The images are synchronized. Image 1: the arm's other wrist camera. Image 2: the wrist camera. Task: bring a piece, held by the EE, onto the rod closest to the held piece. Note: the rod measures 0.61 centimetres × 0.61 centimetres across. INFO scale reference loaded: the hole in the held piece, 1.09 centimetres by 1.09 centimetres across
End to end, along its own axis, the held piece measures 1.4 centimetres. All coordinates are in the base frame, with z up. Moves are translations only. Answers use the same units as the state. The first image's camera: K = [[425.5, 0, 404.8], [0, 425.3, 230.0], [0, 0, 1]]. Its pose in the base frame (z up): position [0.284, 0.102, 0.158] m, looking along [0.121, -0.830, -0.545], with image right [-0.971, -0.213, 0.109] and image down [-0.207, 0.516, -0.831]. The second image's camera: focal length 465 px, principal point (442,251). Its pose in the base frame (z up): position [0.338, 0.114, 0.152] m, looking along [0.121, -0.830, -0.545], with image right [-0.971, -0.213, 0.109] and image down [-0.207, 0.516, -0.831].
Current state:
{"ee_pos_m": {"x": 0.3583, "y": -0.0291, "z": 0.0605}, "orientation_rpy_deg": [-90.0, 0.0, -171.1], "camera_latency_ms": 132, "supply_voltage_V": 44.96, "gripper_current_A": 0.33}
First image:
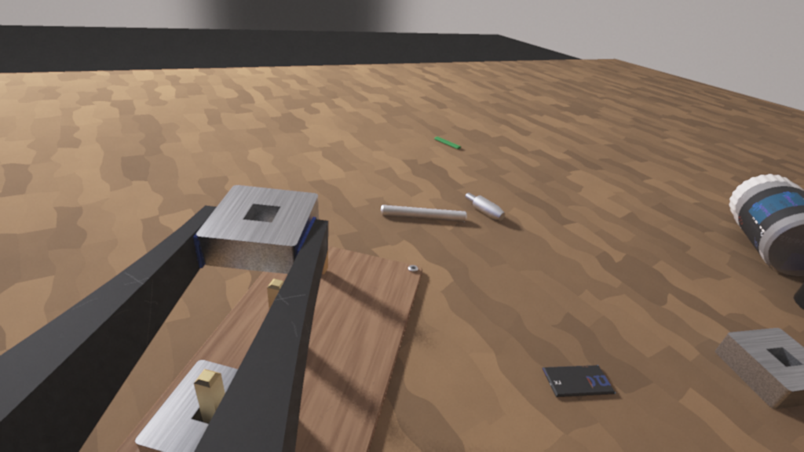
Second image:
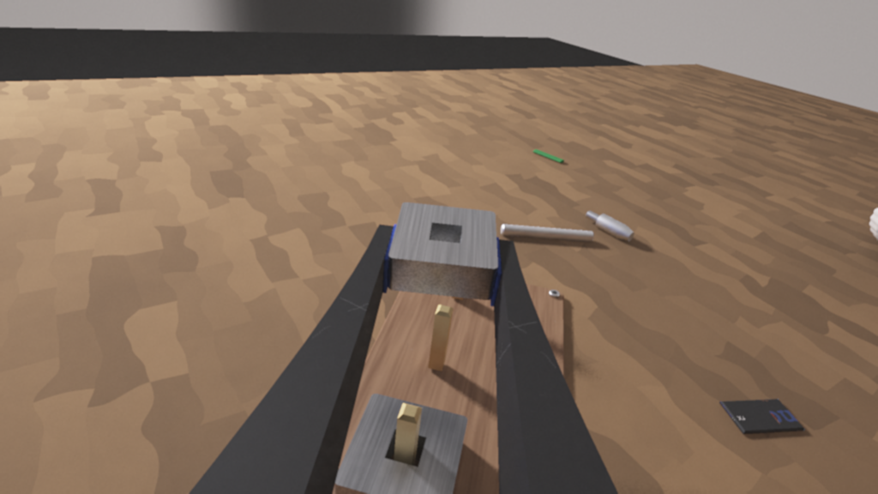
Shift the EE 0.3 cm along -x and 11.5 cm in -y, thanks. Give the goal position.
{"x": 0.3553, "y": -0.1441, "z": 0.0605}
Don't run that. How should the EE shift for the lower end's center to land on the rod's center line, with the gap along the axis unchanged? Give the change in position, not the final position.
{"x": -0.0029, "y": -0.0007, "z": 0.0000}
